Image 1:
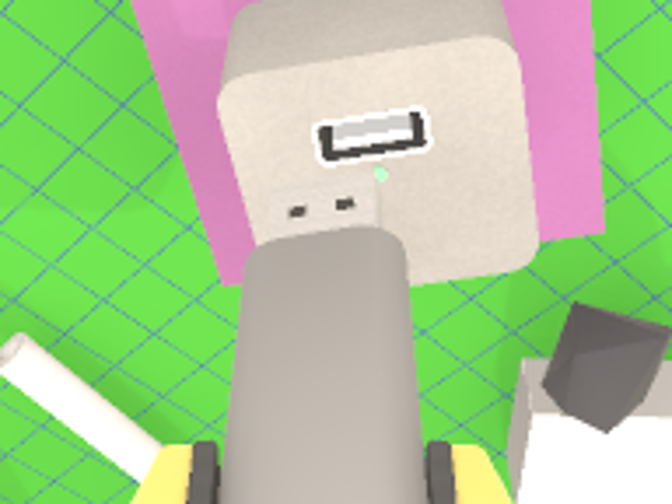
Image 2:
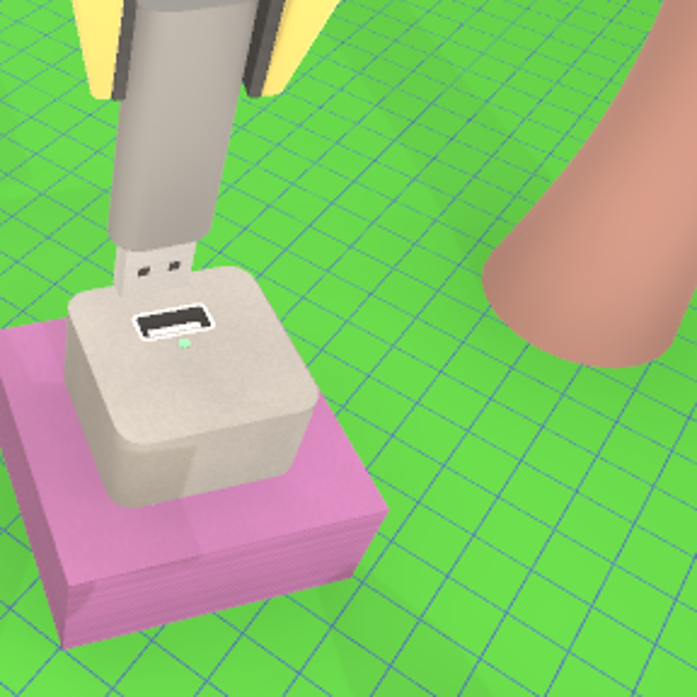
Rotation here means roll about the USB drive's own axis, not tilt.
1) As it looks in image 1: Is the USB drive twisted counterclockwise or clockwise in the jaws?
Counterclockwise

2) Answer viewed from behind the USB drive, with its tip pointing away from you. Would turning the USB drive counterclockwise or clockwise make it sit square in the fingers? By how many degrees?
12 degrees clockwise

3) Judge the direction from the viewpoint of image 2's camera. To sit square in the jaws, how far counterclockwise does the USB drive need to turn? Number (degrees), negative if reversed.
-12
